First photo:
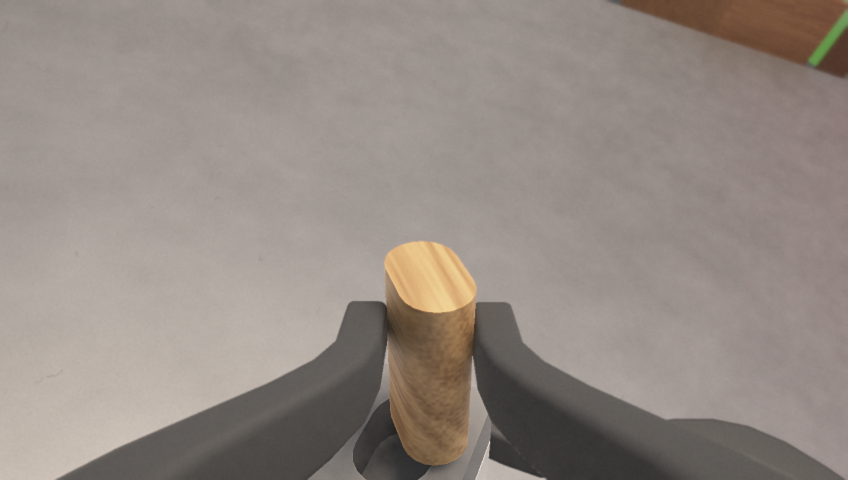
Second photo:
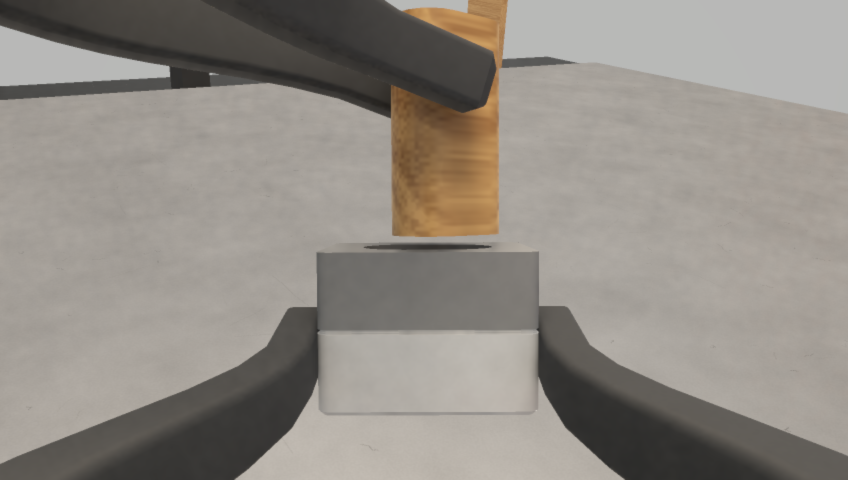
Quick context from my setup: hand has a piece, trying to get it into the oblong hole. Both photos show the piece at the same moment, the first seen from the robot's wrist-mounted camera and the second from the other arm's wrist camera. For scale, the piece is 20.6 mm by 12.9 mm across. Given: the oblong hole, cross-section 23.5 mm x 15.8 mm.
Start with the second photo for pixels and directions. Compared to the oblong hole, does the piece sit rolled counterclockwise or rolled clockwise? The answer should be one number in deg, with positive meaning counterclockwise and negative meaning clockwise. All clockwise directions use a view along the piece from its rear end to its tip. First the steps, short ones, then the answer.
Across its tip, its midline runs from (400, 236) to (487, 232)
Matched to the oblong hole, that would run from (388, 234) to (504, 234)
So it's rolled about 40° counterclockwise
So: 40
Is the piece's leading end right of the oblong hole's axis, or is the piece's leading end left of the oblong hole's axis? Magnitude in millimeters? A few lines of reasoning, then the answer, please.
Tip at (446, 234), oblong hole at (427, 246)
Gap along the axis ≈ 2.5 mm
Pushed straight in, it lands at (446, 248)
Its miss has a component of 19.0 px right
Scale that way ≈ 5.57 px/mm
Offset = 19.0 / 5.57 = 3.4 mm
So: right, 3.4 mm
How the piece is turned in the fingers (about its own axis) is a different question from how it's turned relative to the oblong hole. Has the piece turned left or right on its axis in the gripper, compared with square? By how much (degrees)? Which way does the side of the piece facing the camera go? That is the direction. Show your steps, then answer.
Across its tip, its midline runs from (400, 236) to (487, 232)
Square in the fingers, that would run from (391, 235) to (498, 233)
So it's rolled about 20° right
So: right, 20°
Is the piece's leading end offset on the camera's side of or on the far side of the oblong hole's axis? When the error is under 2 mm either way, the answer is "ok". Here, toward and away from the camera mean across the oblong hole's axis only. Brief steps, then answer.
The second photo: tip at (446, 234), oblong hole at (427, 246)
The first photo: tip at (428, 423), oblong hole at (401, 437)
Let g be the gap along the axis, d the offset away from the second photo's camera, and s the offset to the right in the second photo
s ≈ 3.4 mm
In the second photo it looks 2.2 mm out along the axis: 1.0 g + 0.06 d = 2.2
In the first photo it looks 5.5 mm across the axis (right is positive): -0.91 d + 0.41 s = 5.5
Solving: g = 2.5 mm, d = -4.5 mm
So: camera's side
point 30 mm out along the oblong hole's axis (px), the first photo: (397, 321)
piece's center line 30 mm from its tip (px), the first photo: (428, 305)
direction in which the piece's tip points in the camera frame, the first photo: [0.00, 0.84, 0.55]
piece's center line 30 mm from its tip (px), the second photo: (445, 61)
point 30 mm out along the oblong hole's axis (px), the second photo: (426, 81)
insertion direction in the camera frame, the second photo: [0.01, 1.00, 0.05]
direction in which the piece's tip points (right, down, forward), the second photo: [0.01, 1.00, 0.05]
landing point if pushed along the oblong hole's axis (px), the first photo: (428, 431)
